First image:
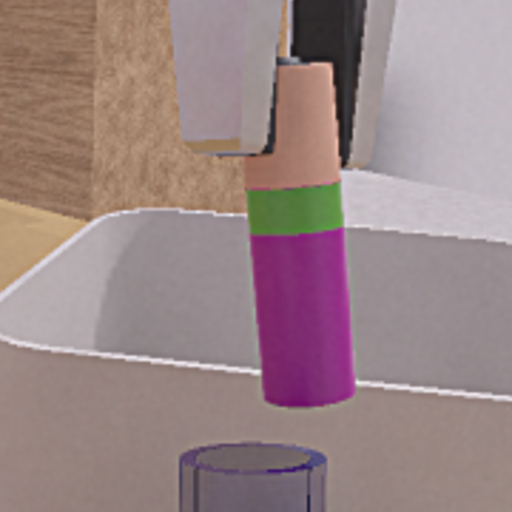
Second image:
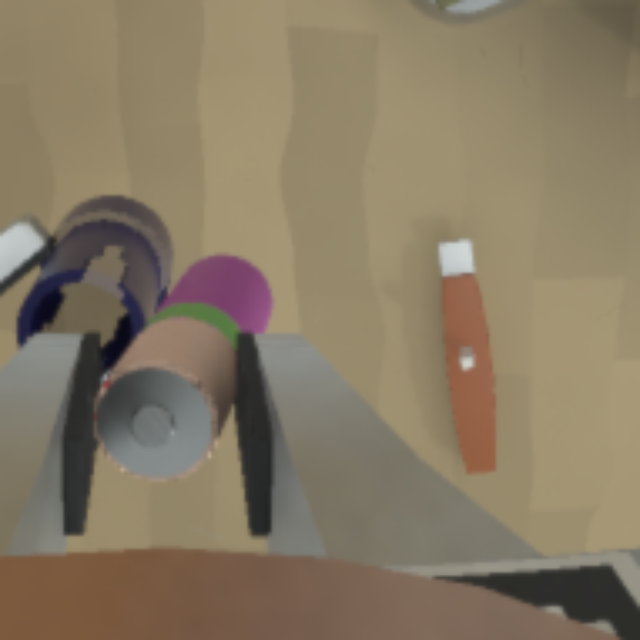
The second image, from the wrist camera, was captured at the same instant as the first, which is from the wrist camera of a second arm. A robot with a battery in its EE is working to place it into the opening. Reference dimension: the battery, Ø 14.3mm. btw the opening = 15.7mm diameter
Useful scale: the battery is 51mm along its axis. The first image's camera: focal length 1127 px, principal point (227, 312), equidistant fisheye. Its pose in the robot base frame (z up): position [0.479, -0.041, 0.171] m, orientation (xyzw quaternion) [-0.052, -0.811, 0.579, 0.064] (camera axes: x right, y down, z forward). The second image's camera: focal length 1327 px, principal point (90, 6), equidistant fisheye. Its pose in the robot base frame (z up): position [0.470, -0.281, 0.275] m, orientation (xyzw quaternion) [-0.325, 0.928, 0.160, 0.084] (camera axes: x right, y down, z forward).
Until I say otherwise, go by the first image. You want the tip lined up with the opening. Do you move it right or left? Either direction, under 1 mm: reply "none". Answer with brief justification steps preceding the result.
Tip at (309, 396), opening at (253, 457)
Gap along the axis ≈ 5.1 mm
Pushed straight in, it lands at (309, 429)
Its miss has a component of 55.7 px right
Scale that way ≈ 6.91 px/mm
Offset = 55.7 / 6.91 = 8.1 mm
Answer: Left

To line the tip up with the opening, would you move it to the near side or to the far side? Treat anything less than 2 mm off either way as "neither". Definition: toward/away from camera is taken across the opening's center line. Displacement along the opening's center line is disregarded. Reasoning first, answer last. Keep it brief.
The first image: tip at (309, 396), opening at (253, 457)
The second image: tip at (224, 301), opening at (81, 333)
Let g be the gap along the axis, d the offset away from the first image's camera, and s the offset to the right in the first image
s ≈ 8.1 mm
In the first image it looks 9.4 mm out along the axis: 0.98 g + 0.21 d - 0.01 s = 9.4
In the second image it looks -11.8 mm out along the axis: 0.32 g - 0.82 d + 0.48 s = -11.8
Solving: g = 5.1 mm, d = 21.1 mm
Answer: Near side

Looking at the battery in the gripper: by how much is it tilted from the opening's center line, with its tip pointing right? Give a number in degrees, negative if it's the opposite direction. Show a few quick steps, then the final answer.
Tip at (309, 396)
50 mm back along its center line: (283, 66)
If it were straight, that would be at (311, 68)
The difference has a component of 29.0 px left
At about 6.7 px/mm, that's 29.0 / 6.7 = 4.3 mm
Its rear end leans asin(4.3 / 50) = 5° that way, so its tip points right
Answer: 5

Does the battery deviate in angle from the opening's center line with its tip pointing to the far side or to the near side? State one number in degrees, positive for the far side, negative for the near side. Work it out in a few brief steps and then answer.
If it were straight, the battery would be seen about 81° from end-on
It's seen about 75° from end-on
Its rear end leans 81 - 75 = 6° to the near side, so its tip points to the far side
Answer: 6
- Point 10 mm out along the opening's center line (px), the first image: (253, 384)
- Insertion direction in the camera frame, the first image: [0.00, 1.00, 0.09]
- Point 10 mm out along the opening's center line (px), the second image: (72, 353)
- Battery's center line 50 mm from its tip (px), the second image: (153, 423)
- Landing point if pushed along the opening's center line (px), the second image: (224, 292)

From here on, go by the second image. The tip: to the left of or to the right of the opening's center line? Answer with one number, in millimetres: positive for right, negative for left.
19.5

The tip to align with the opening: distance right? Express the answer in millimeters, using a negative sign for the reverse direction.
-19.5

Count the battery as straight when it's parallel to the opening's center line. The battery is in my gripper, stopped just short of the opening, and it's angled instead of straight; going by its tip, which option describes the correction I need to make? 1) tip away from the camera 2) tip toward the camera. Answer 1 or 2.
1

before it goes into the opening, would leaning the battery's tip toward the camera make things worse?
yes
